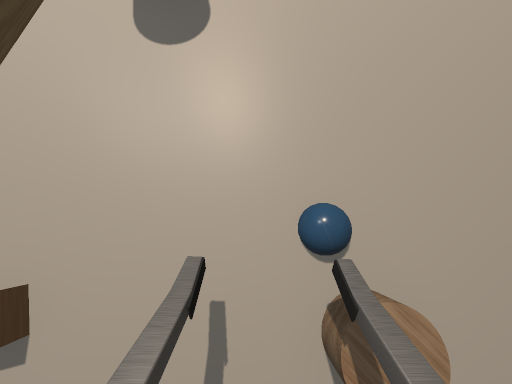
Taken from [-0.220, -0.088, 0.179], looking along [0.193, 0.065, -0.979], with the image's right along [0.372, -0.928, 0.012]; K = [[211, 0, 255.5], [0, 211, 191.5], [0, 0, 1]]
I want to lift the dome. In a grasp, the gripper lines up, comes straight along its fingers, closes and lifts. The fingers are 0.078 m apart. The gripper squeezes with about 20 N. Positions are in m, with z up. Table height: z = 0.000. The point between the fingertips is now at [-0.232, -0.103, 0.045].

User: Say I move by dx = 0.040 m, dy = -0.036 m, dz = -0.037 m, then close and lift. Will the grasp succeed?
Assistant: Yes

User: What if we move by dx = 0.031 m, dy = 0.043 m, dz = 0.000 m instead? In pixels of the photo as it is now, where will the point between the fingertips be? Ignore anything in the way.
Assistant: [224, 191]

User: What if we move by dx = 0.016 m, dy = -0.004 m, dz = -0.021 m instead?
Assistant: [279, 239]

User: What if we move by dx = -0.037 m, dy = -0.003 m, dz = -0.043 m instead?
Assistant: [251, 304]
